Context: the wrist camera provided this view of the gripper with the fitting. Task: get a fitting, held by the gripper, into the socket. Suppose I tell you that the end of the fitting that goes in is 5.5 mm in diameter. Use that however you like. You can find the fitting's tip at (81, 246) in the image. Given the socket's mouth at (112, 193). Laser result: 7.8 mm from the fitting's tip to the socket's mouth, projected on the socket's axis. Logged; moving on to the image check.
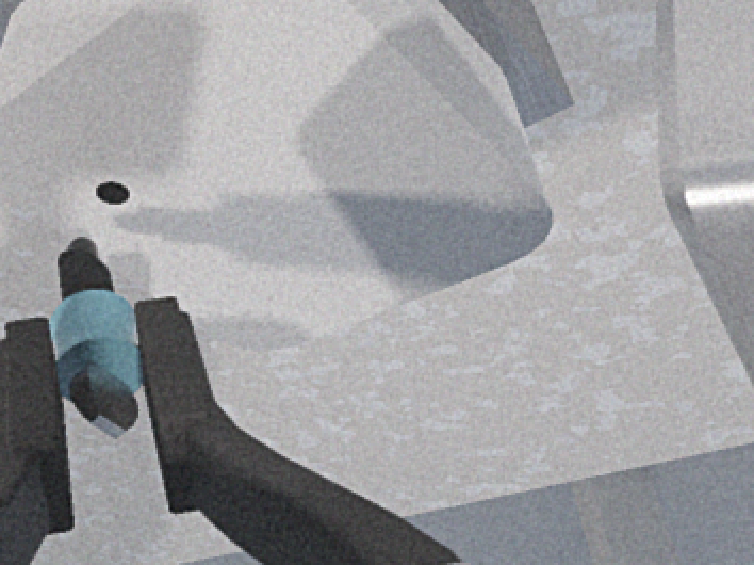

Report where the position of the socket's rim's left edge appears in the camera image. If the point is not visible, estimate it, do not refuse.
(95, 190)
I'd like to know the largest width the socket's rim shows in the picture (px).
35
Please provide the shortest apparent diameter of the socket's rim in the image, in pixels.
23
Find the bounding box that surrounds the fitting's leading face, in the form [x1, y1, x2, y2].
[69, 236, 92, 255]
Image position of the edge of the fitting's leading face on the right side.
(92, 246)
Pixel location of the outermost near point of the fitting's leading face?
(82, 236)
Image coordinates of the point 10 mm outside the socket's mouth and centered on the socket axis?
(106, 238)
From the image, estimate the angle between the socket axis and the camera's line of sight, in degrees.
49
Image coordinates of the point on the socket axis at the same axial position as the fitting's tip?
(107, 227)
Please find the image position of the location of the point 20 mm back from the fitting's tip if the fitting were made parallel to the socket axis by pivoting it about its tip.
(64, 346)
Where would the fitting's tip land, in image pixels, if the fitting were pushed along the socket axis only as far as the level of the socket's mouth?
(87, 212)
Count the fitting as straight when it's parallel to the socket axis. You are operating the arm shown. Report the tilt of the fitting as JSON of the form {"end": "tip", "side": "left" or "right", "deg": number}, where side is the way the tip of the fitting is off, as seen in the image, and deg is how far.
{"end": "tip", "side": "left", "deg": 11}
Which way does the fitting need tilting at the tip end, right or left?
Right
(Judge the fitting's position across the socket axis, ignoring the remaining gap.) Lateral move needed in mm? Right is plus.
4.1 mm
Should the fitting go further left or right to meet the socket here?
right
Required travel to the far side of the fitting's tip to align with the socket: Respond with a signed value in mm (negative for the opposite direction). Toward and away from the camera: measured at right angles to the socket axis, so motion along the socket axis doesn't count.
-6.3
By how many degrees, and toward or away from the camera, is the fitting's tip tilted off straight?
17 degrees, away from the camera.
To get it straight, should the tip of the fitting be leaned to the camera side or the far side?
Lean it 17° to the camera side.
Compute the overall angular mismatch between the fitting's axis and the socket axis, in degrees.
20
